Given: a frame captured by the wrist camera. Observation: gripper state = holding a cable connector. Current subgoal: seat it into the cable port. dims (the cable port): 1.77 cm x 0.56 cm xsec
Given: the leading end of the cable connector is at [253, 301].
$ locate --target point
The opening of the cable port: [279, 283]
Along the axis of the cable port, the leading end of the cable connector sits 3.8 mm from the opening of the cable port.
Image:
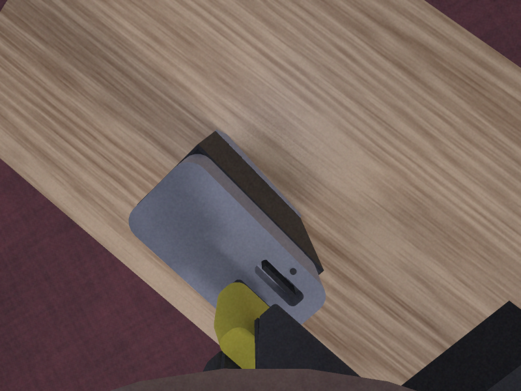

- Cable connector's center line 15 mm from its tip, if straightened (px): [253, 331]
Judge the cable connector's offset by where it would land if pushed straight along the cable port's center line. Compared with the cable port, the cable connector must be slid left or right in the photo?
Right
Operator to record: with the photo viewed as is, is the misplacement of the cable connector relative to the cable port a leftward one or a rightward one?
Leftward
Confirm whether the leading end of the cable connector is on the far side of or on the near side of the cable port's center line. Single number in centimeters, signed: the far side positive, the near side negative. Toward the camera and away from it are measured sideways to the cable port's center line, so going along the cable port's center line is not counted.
0.31
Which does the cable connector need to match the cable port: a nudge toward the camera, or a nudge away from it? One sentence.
It needs a nudge toward the camera.
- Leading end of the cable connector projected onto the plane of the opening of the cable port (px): [253, 295]
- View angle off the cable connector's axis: 29.2°
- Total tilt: 0.7°
